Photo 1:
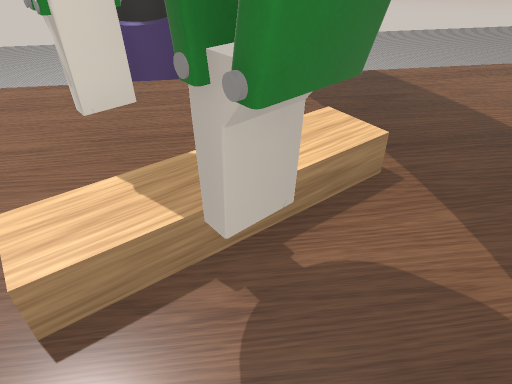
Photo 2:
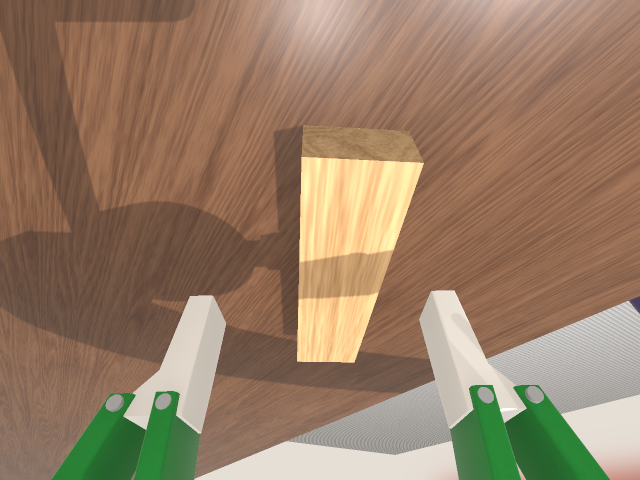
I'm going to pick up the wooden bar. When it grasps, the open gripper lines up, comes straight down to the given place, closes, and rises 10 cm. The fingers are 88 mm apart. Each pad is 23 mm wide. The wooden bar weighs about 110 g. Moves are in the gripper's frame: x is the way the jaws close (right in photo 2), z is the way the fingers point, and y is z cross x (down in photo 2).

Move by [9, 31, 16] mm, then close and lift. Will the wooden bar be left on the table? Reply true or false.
true
